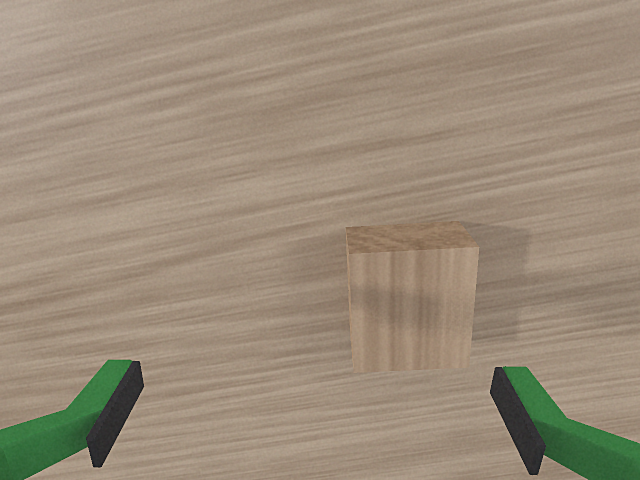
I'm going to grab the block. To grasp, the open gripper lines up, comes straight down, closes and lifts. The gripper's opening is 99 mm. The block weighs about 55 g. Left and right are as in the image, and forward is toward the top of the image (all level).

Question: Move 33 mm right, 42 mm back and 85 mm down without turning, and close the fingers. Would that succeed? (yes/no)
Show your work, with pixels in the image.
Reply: Open fingertips: (286, 326) and (487, 329)
Their height above the table: 7 mm
Way in: clear.
The fingers overlap it by 23 mm from their tips.
Width at the pads: 51 mm
Once gripped, the pads press on it head-on.
Weight: about 55 g
Center of mass: (406, 296), 23 mm horizontally from the middle of where it's gripped
The pads can hold that.
Answer: yes

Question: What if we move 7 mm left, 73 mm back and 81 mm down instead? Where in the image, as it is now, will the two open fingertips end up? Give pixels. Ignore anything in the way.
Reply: (210, 382) and (402, 385)

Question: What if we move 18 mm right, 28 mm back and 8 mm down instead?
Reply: (220, 426) and (526, 431)

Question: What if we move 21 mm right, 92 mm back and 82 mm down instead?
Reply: (265, 410) and (451, 413)

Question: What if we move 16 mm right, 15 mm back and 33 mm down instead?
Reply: (225, 346) and (497, 351)
